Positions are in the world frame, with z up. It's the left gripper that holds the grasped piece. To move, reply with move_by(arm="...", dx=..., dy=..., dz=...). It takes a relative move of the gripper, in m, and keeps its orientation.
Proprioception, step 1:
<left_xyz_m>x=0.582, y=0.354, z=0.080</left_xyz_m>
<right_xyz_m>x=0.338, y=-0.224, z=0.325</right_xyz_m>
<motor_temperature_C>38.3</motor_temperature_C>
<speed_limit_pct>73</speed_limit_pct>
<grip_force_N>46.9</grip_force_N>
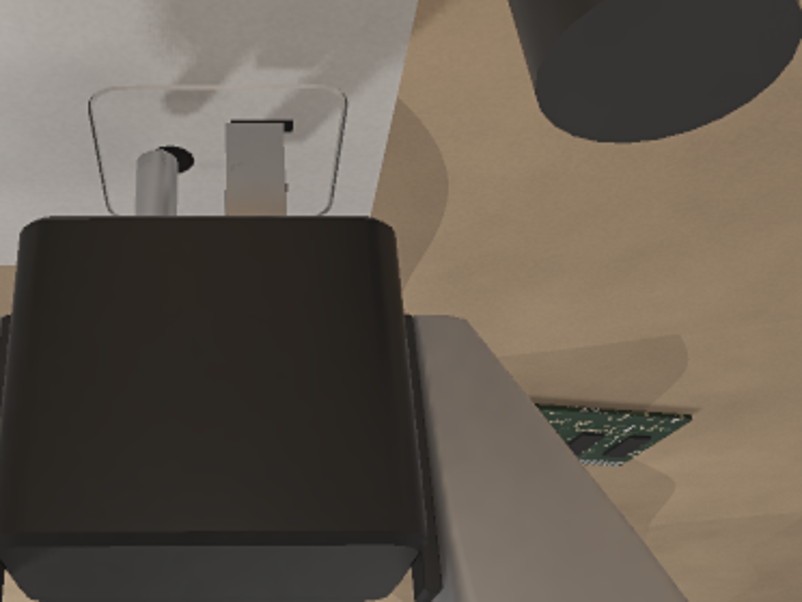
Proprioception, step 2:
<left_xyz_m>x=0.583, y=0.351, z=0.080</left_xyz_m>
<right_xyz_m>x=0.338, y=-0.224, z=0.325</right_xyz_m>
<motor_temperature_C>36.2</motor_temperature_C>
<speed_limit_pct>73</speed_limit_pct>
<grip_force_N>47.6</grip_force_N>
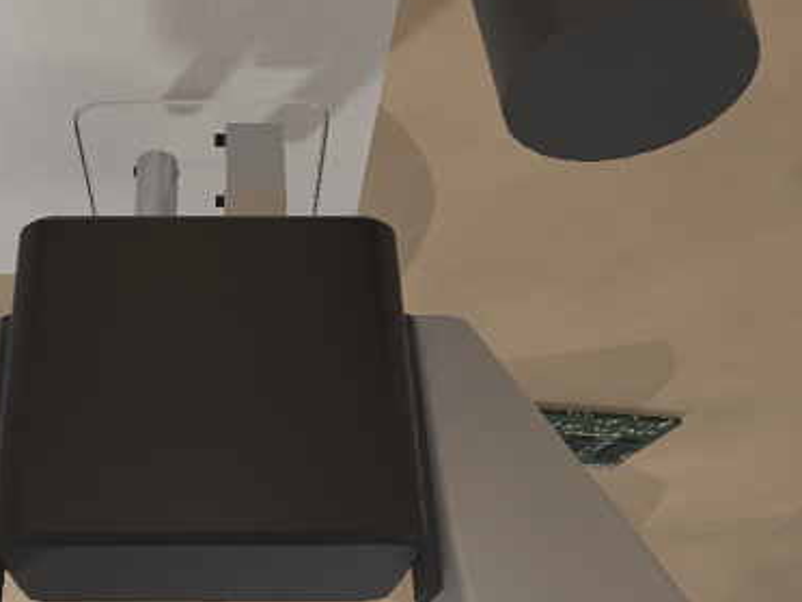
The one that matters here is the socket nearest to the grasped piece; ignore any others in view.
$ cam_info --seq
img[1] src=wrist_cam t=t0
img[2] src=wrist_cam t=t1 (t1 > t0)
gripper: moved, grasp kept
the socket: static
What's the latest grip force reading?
47.6 N
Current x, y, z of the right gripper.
x=0.338, y=-0.224, z=0.325
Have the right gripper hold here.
move_by(arm="right", dx=0.000, dy=0.000, dz=0.000)
